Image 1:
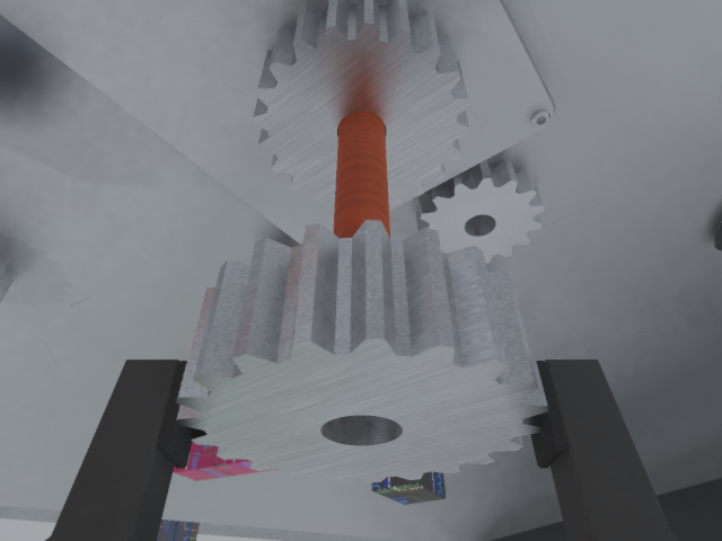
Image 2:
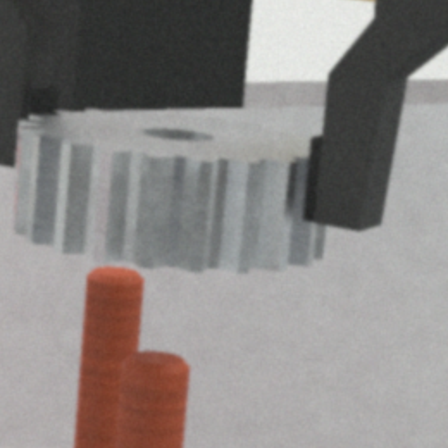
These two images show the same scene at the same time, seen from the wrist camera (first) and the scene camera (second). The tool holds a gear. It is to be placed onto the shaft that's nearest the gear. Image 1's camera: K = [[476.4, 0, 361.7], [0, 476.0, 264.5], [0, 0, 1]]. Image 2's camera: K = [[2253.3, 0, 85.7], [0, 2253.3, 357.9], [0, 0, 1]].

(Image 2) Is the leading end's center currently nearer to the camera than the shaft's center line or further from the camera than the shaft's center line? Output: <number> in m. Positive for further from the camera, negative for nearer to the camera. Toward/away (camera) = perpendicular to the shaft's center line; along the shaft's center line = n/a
0.0002
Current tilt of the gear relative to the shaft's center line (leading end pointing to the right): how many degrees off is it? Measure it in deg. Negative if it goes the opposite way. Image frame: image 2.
0
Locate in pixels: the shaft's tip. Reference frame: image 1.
[361, 241]
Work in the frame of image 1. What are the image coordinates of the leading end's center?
[361, 329]
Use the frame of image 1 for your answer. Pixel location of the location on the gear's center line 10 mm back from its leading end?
[361, 378]
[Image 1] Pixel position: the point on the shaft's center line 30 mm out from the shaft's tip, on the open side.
[361, 365]
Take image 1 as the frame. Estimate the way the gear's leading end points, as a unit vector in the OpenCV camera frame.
[0.00, -0.77, 0.64]
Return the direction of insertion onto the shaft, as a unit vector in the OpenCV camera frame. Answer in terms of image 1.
[0.00, -0.78, 0.63]
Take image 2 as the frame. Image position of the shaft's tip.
[157, 357]
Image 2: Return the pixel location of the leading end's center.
[168, 238]
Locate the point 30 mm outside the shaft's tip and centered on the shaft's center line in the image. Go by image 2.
[170, 199]
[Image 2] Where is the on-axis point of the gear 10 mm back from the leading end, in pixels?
[172, 185]
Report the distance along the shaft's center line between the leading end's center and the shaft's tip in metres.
0.0226 m
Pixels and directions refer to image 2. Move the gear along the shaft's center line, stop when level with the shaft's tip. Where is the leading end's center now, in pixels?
[157, 357]
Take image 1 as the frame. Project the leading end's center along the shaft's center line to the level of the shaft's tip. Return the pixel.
[361, 240]
